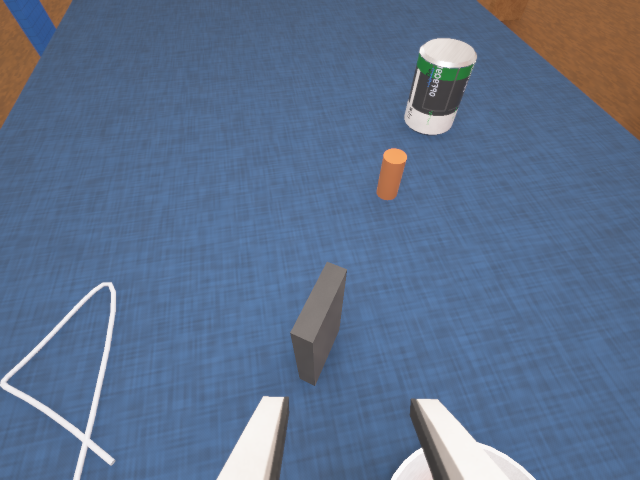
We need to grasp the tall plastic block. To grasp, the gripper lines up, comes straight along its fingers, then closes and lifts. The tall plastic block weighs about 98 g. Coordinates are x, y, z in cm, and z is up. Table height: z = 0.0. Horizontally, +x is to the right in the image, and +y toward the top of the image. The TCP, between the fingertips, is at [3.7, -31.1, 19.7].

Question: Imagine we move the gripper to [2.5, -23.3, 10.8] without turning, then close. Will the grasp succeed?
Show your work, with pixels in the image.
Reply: Open fingertips: [288, 304] and [348, 305]
Their height above the table: 10.8 cm
Way in: clear.
The fingers overlap it by 2.0 cm from their tips.
Width at the pads: 2.5 cm
Once gripped, the pads press on it head-on.
Weight: about 98 g
Center of mass: [320, 331]
The pads can hold that.
Answer: Yes.
